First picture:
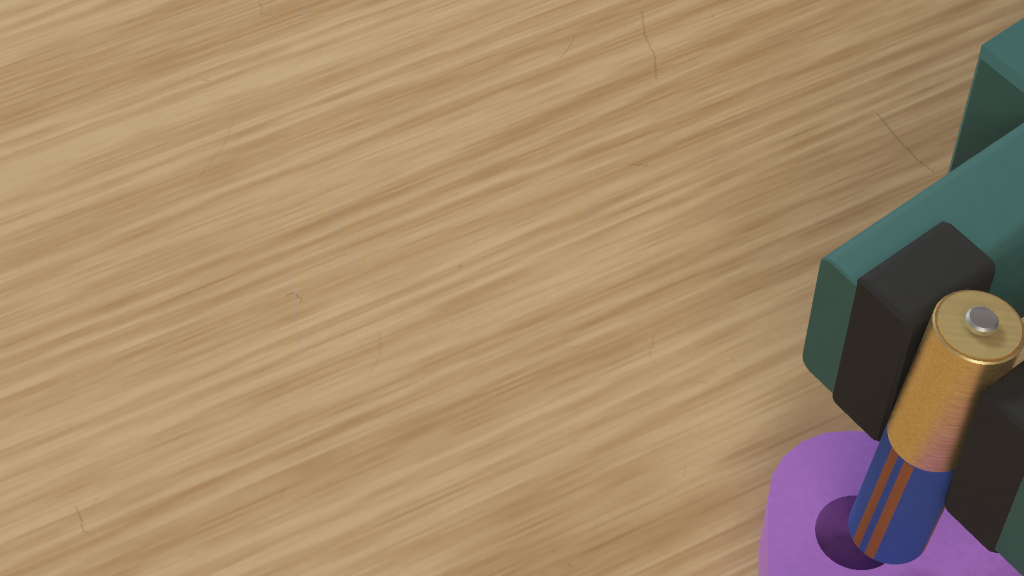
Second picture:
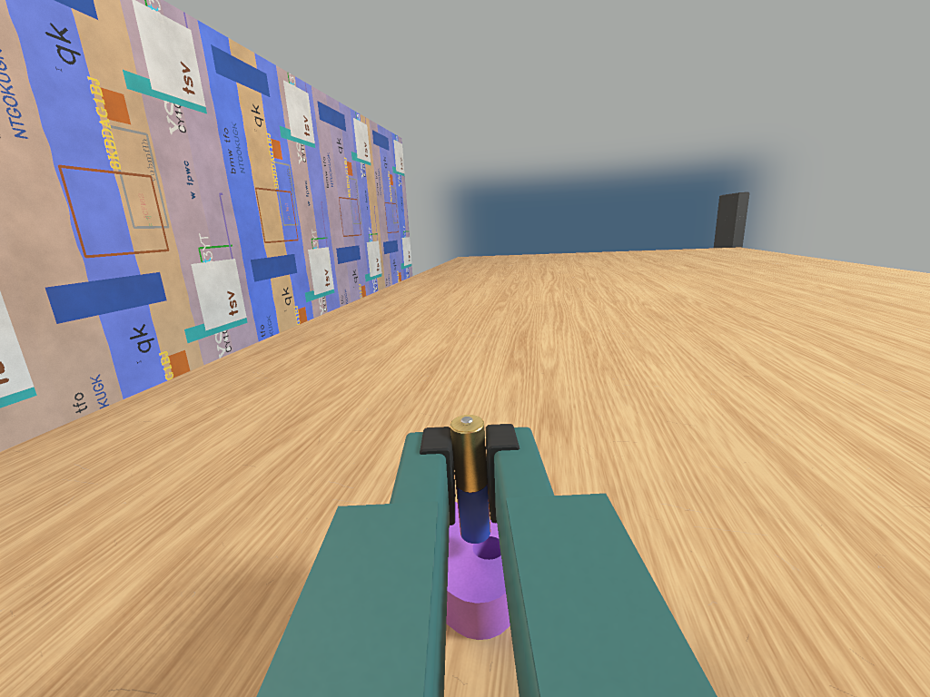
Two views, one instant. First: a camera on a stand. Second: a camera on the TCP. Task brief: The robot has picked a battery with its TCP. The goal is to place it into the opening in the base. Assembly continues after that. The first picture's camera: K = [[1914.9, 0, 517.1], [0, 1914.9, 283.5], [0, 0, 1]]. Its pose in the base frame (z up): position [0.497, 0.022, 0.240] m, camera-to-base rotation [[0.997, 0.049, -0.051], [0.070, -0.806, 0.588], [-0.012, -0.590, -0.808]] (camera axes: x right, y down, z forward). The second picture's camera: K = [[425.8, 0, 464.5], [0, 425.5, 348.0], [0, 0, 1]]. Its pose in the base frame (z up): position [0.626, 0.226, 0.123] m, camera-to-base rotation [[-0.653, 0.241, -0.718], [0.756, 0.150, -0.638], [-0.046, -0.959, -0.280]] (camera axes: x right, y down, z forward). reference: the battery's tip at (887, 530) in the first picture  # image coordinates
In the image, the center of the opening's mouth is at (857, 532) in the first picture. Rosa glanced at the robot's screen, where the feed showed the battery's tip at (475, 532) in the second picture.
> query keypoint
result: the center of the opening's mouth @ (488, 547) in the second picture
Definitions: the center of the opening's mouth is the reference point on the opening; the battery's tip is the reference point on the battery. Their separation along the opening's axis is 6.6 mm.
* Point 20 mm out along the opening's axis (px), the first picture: (878, 454)
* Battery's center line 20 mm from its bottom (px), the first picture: (926, 444)
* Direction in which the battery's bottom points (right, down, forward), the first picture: [-0.08, 0.62, 0.78]
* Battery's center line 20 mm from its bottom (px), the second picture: (471, 485)
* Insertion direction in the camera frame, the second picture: [0.05, 0.96, 0.28]
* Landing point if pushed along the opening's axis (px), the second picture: (476, 548)
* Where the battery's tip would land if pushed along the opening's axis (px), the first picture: (880, 554)
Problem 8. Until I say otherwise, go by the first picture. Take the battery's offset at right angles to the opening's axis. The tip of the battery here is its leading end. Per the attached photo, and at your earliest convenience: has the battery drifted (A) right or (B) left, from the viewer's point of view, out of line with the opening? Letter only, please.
A
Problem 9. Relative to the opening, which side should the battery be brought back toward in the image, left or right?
Left
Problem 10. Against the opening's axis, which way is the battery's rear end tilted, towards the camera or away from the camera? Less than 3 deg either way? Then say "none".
Away
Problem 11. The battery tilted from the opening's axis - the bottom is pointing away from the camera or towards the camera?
Towards
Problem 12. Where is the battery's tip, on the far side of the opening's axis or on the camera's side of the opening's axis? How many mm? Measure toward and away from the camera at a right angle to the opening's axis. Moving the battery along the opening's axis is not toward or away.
2.3 mm to the camera's side
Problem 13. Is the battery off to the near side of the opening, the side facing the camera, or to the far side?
near
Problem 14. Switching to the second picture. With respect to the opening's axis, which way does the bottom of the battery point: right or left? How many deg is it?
1 deg right
